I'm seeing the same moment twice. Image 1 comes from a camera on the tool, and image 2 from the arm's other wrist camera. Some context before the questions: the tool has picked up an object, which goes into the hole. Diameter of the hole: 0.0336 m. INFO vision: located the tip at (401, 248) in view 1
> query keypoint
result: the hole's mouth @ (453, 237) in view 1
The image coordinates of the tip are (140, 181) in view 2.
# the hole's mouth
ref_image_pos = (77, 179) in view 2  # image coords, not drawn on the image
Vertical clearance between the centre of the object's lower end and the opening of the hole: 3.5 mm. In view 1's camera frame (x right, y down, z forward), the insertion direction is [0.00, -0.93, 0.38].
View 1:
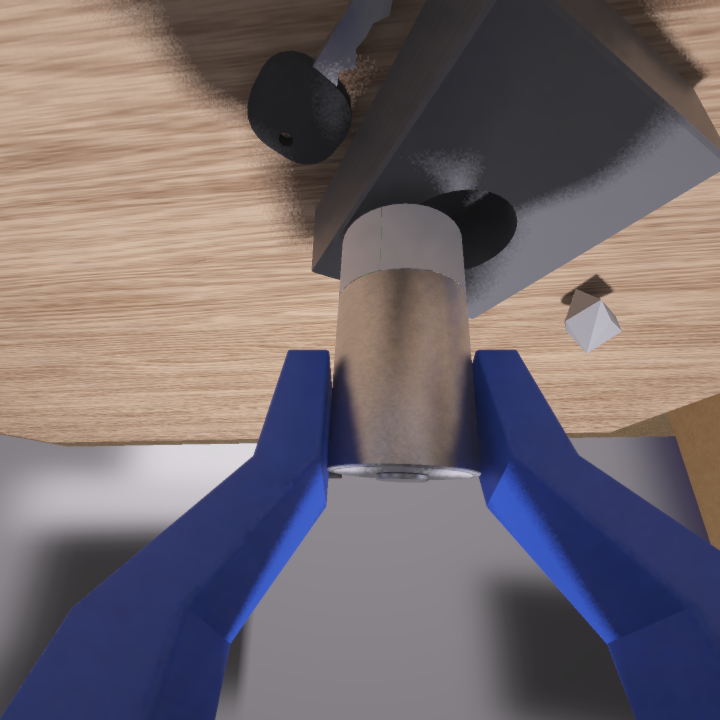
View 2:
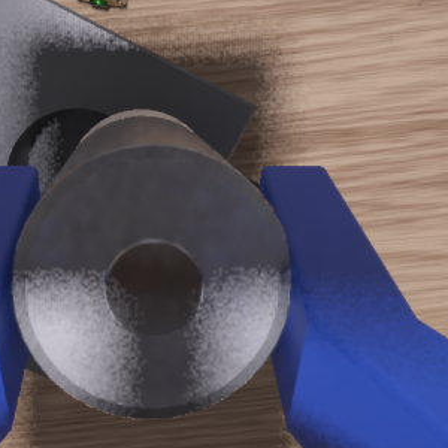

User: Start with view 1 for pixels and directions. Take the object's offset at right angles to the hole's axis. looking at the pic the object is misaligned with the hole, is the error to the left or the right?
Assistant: to the left

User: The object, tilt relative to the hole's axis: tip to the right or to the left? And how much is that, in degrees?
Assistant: right, 2°

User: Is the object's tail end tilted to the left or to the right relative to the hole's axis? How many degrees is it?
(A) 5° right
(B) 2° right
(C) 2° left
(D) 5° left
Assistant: C
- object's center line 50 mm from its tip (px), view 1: (401, 424)
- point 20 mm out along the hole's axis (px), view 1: (461, 298)
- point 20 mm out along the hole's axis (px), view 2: (63, 199)
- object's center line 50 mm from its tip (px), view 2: (149, 253)
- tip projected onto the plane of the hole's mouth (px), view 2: (140, 178)
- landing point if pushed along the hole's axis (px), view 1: (400, 238)
